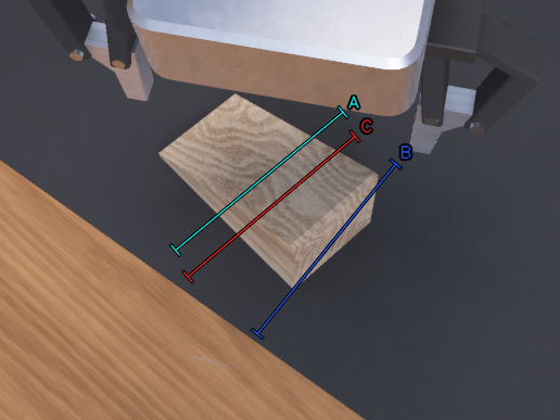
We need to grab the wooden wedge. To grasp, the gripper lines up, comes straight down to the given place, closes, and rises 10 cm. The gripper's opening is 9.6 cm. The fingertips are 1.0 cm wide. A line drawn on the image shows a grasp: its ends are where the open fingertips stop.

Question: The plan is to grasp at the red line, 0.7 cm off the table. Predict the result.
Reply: It's held firmly, and lifts cleanly.
